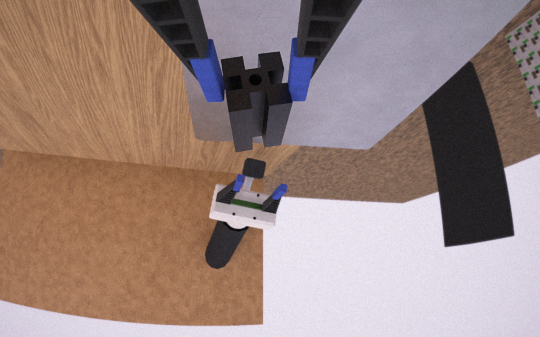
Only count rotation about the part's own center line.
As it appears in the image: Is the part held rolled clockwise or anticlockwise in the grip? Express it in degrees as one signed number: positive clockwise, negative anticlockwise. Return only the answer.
-11
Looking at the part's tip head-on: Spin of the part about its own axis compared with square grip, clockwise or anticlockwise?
Clockwise
